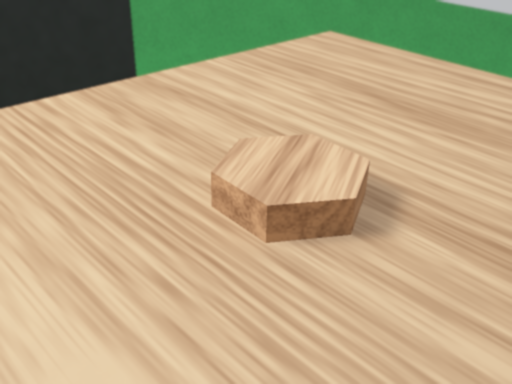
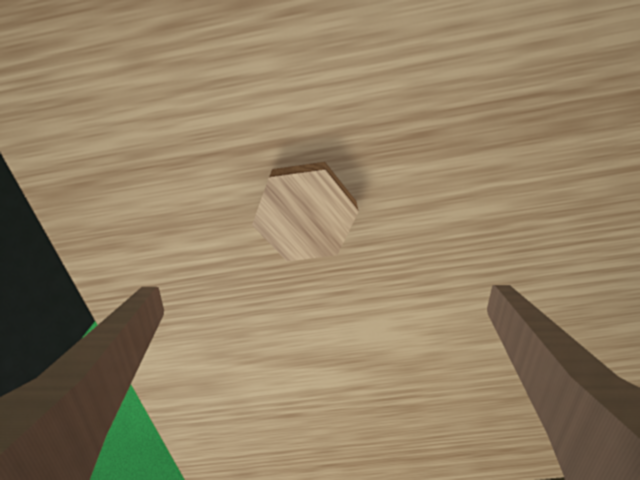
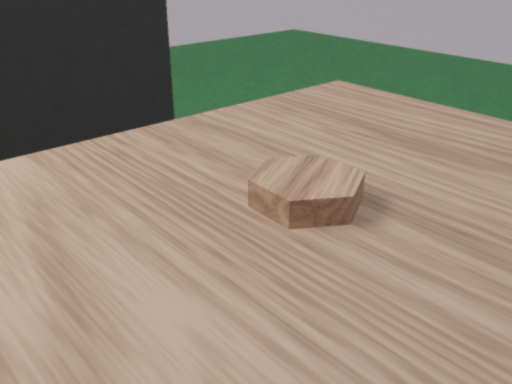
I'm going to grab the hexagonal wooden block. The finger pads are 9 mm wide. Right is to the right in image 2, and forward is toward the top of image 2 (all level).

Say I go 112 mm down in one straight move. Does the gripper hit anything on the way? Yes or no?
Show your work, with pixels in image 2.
Path of the gripper's tip: (324, 298) to (323, 169)
Height above the table: 143 mm to 31 mm
Nothing is in the way.
Answer: No
